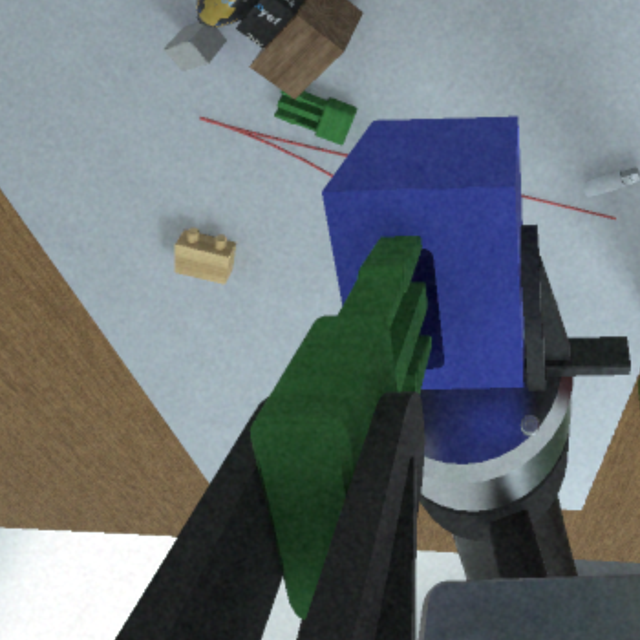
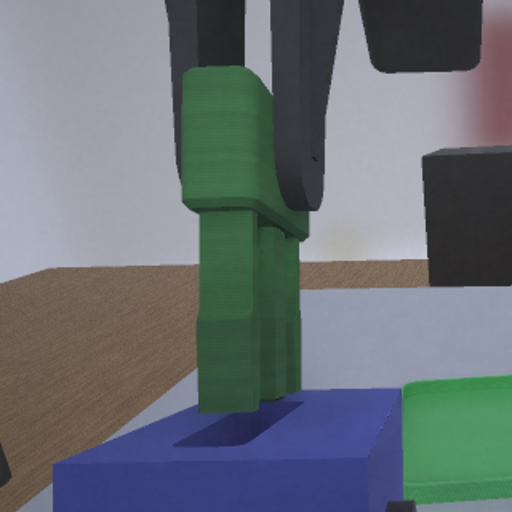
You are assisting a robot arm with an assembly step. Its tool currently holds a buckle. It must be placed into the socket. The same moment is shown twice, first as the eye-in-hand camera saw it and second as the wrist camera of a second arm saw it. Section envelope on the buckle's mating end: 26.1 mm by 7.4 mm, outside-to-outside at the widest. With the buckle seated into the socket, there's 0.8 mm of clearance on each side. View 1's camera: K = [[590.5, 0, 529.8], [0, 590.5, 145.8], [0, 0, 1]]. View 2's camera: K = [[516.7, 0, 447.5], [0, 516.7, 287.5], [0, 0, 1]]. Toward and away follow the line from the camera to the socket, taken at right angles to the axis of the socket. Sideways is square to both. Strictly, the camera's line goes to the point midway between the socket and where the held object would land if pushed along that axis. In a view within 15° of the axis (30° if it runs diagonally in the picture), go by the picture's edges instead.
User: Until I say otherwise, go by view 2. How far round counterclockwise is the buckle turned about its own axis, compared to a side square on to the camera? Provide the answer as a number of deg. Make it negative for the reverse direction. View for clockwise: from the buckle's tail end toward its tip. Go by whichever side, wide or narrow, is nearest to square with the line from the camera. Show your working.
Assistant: Across its tip, its midline runs from (233, 401) to (281, 400)
Square to the camera, that would run from (231, 403) to (282, 399)
So it's rolled about 20° clockwise
So: -20
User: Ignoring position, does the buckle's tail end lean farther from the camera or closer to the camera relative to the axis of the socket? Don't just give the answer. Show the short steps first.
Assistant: If it were straight, the buckle would be seen about 80° from end-on
It's seen about 84° from end-on
Its tail end leans 84 - 80 = 4° farther from the camera, so its tip points closer to the camera
So: farther
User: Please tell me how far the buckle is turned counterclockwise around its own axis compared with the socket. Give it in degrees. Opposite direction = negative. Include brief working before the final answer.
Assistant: Across its tip, its midline runs from (233, 401) to (281, 400)
Matched to the socket, that would run from (233, 401) to (281, 400)
So it's rolled about 0°
So: 0
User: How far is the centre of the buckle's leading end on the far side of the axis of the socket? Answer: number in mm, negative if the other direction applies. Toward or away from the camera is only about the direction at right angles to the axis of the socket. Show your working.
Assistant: View 2: tip at (257, 401), socket at (249, 420)
View 1: tip at (406, 293), socket at (415, 311)
Let g be the gap along the axis, d the offset away from view 2's camera, and s the offset to the right in view 2
s ≈ 1.1 mm
In view 2 it looks 2.8 mm out along the axis: 0.98 g + 0.2 d = 2.8
In view 1 it looks -2.7 mm out along the axis: 0.63 g - 0.61 d - 0.48 s = -2.7
Solving: g = 1.8 mm, d = 5.4 mm
So: 5.4
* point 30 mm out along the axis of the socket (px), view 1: (378, 446)
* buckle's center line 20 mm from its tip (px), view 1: (377, 368)
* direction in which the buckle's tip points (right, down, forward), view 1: [0.02, -0.33, 0.95]
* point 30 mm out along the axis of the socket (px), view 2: (247, 212)
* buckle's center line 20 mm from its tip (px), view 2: (256, 272)
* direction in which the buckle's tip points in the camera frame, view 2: [0.04, 1.00, -0.08]
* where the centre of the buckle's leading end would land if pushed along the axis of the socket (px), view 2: (257, 412)
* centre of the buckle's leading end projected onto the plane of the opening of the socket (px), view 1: (408, 288)
